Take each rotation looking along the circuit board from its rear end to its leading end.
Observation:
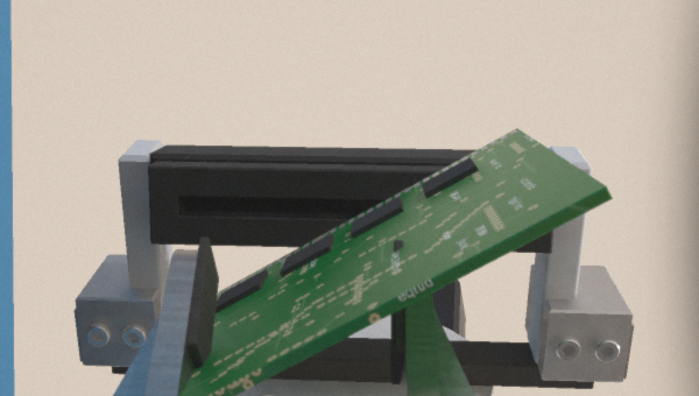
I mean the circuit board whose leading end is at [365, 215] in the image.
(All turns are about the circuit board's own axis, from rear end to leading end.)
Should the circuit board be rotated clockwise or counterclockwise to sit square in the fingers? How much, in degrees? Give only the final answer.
30° clockwise
